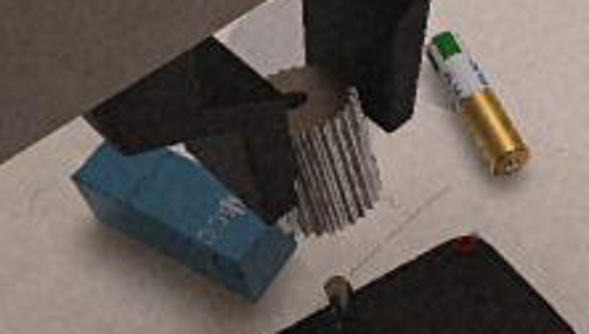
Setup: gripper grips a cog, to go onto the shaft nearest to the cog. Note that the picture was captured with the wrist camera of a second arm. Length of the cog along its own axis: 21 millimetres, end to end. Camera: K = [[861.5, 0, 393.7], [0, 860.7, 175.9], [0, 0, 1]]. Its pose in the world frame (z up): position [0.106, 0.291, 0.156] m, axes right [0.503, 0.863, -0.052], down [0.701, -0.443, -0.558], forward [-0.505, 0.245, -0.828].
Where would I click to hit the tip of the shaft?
(336, 282)

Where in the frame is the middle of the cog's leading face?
(325, 195)

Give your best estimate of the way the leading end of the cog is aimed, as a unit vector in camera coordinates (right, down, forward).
[0.20, 0.75, 0.63]

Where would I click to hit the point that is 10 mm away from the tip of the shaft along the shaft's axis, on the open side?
(323, 247)

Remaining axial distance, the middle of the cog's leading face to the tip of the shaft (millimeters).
23 mm

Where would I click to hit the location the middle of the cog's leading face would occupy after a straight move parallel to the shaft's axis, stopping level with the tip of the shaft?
(354, 280)

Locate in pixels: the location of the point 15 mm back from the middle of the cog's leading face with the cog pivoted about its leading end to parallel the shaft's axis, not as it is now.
(302, 130)

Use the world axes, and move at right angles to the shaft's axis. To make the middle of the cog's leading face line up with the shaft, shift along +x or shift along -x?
-x

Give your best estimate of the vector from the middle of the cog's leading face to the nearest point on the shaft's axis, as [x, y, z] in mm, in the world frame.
[-1.9, -3.2, -0.6]

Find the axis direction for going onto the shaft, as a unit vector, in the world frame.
[0.31, 0.00, -0.95]

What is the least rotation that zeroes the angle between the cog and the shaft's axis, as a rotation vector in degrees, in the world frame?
[0, 0, 0]

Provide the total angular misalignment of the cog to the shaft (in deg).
0
